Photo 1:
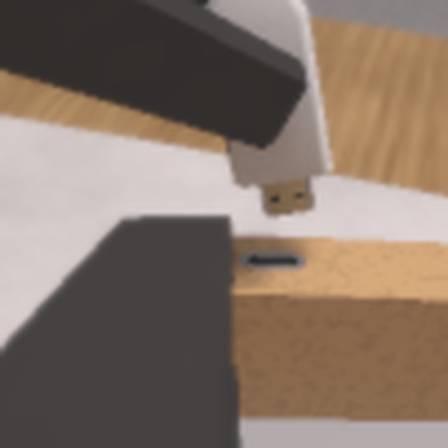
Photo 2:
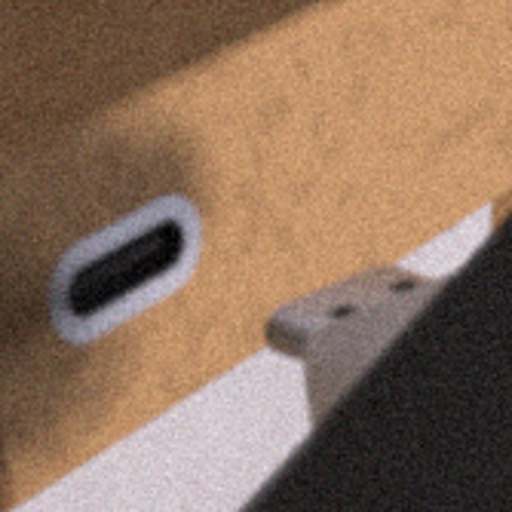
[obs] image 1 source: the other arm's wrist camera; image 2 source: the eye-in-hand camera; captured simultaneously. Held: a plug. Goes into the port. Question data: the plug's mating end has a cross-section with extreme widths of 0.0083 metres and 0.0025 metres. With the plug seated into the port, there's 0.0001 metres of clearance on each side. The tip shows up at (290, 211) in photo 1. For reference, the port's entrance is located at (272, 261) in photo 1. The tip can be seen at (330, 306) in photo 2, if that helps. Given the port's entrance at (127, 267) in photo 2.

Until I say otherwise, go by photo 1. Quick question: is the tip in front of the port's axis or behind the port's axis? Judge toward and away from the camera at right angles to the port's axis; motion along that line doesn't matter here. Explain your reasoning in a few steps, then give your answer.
Photo 1: tip at (290, 211), port at (272, 261)
Photo 2: tip at (330, 306), port at (127, 267)
Let g be the gap along the axis, d the offset away from photo 1's camera, and s the offset to the right in photo 1
s ≈ 2.0 mm
In photo 1 it looks 8.1 mm out along the axis: 0.82 g + 0.57 d = 8.1
In photo 2 it looks 0.0 mm across the axis (down is positive): -0.91 d - 0.42 s = 0.0
Solving: g = 10.5 mm, d = -0.9 mm
So: in front

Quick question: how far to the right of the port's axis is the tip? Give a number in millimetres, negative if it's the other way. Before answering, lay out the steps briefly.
Tip at (290, 211), port at (272, 261)
Gap along the axis ≈ 10.5 mm
Pushed straight in, it lands at (284, 265)
Its miss has a component of 12.2 px to the right
Scale that way ≈ 6.17 px/mm
Offset = 12.2 / 6.17 = 2.0 mm
So: 2.0

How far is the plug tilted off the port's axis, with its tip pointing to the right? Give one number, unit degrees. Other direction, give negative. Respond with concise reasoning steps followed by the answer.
Tip at (290, 211)
30 mm back along its center line: (257, 36)
If it were straight, that would be at (308, 35)
The difference has a component of 50.5 px to the left
At about 7.0 px/mm, that's 50.5 / 7.0 = 7.2 mm
Its tail end leans asin(7.2 / 30) = 14° that way, so its tip points to the right
So: 14
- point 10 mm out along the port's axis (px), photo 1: (277, 209)
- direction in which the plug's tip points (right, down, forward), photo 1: [0.14, 0.81, 0.57]
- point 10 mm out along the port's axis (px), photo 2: (295, 300)
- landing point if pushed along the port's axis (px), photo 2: (156, 272)
